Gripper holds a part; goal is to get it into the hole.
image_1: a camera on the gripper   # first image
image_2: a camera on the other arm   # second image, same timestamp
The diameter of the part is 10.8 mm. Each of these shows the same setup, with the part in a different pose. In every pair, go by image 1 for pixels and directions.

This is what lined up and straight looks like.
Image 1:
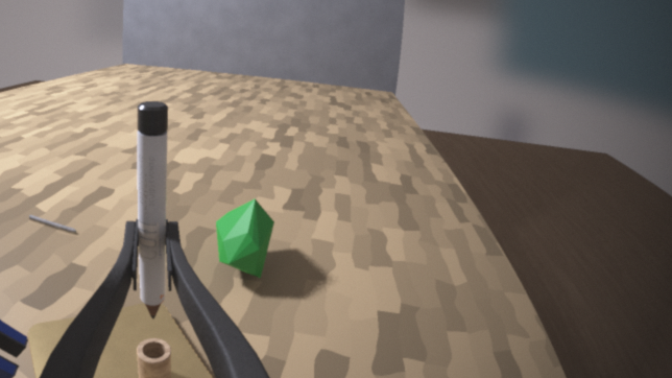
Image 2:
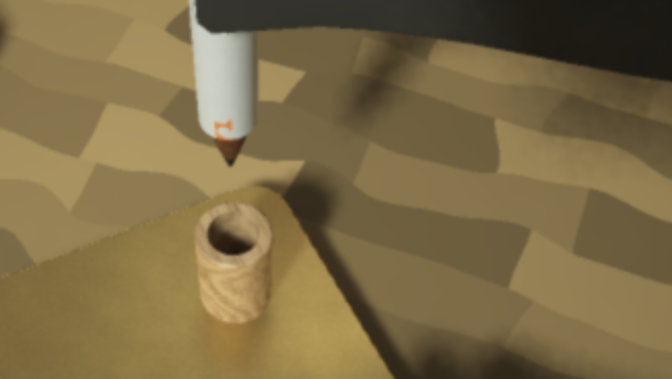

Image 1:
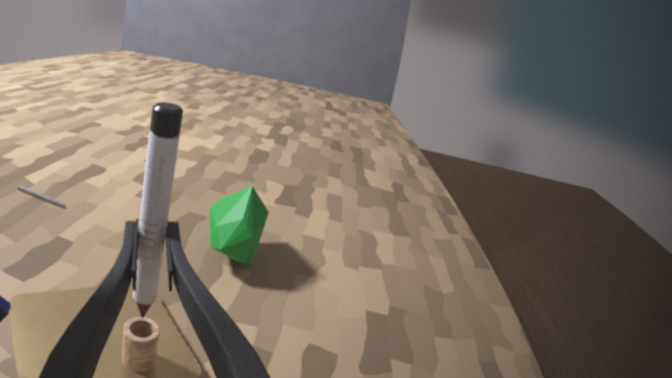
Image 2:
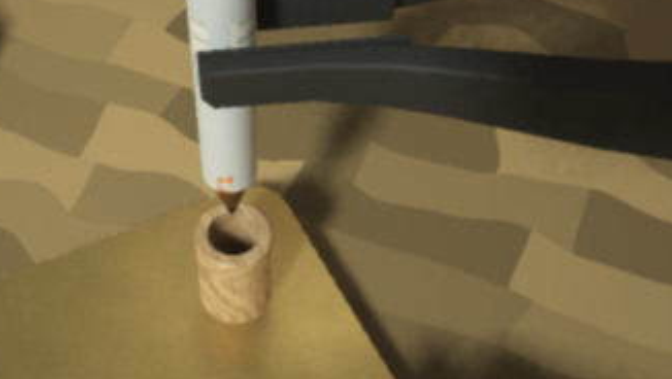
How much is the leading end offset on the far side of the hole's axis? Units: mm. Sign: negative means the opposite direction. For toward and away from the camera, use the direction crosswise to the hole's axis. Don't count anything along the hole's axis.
+0.1
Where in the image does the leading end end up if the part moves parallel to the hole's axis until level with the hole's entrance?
(141, 328)
